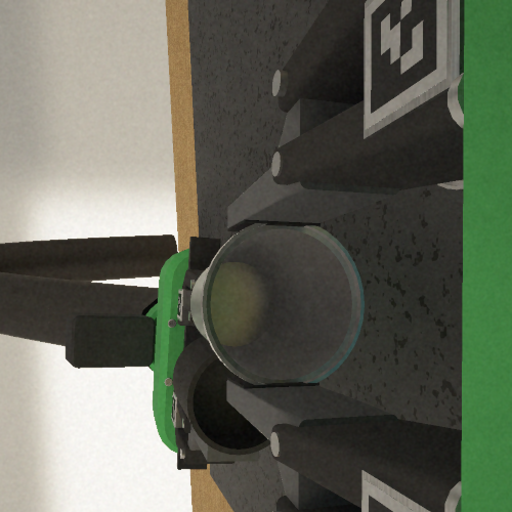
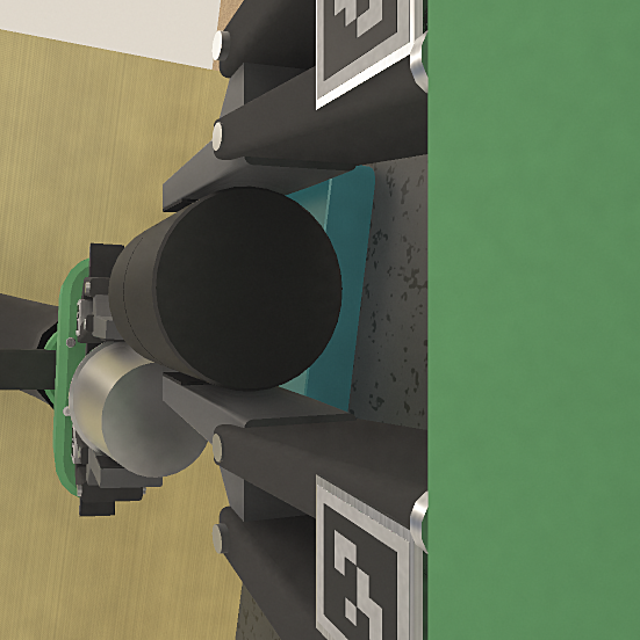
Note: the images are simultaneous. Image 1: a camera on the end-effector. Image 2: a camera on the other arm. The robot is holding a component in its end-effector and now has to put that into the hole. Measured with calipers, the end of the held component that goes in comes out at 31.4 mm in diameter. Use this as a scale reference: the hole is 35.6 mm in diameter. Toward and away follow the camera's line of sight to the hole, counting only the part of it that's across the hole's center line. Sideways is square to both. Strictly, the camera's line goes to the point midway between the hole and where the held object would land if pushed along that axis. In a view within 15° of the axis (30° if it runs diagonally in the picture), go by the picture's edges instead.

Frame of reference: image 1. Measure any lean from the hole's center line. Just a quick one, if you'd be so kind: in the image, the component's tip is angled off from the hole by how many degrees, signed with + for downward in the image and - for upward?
+3°
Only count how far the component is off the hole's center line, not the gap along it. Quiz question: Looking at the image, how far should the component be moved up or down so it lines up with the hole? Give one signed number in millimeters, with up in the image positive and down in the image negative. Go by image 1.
-28.8 mm
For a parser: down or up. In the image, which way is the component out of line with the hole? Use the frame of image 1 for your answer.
up
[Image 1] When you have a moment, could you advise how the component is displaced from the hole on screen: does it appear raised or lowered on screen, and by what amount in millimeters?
Raised, 28.8 mm
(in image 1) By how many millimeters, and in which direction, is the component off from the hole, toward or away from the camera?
19.6 mm toward the camera
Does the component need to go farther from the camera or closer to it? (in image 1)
Farther from the camera, by 19.6 mm.
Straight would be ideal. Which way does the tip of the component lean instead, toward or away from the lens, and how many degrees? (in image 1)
Toward the lens, 2°
